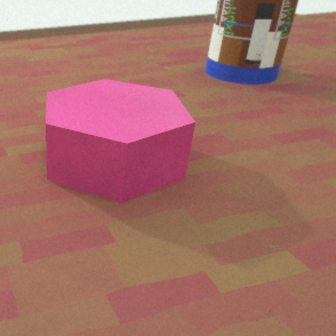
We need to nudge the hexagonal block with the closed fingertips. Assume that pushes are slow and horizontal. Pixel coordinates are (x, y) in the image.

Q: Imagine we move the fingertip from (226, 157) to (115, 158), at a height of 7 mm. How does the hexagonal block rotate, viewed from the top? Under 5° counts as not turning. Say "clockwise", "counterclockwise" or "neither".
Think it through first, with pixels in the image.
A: In the image, it goes mostly left.
The center of mass is at (112, 132). Projected to the push's height, it's at (111, 148).
The push's line passes below the center of mass.
Pushing left, below the center of mass, turns it clockwise.
Answer: clockwise
